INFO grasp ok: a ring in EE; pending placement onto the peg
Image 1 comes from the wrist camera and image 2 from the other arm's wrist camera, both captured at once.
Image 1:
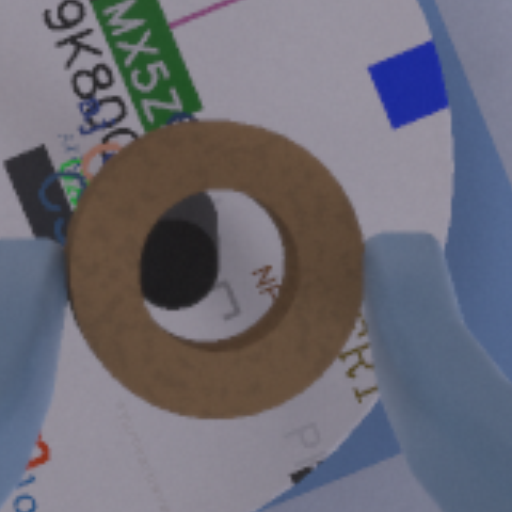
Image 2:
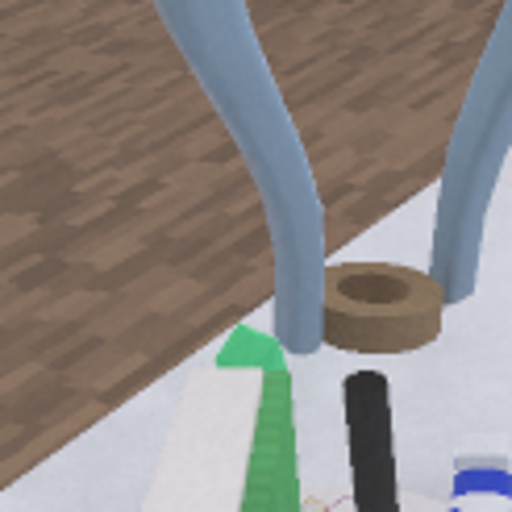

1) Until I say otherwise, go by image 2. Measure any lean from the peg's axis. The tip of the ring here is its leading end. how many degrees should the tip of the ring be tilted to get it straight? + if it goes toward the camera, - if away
-4.1°
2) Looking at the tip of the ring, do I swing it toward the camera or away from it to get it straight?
Away
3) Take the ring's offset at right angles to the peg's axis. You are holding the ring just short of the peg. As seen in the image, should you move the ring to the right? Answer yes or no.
No
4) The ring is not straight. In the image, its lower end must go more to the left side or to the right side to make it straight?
right
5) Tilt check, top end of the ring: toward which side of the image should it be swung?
Left
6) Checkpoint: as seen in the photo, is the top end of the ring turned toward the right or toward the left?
right
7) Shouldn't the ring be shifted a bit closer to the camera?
Yes
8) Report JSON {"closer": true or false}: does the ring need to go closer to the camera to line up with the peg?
{"closer": true}
